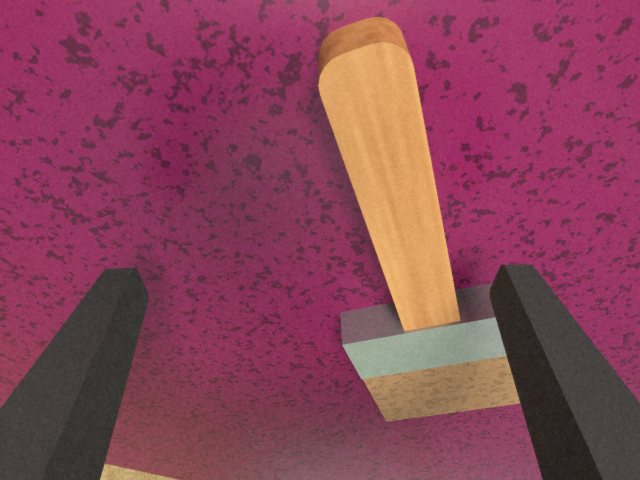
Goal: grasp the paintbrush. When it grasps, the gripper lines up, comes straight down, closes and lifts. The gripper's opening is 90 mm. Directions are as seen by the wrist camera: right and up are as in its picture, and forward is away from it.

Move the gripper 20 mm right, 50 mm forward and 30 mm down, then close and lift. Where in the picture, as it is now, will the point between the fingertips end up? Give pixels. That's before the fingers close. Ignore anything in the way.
(373, 349)

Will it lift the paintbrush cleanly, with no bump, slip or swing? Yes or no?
No

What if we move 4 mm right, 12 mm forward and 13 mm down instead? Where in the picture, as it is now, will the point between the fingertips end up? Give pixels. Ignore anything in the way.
(332, 320)

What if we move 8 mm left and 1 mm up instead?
(286, 277)

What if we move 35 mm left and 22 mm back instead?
(150, 288)

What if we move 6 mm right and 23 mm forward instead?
(340, 272)
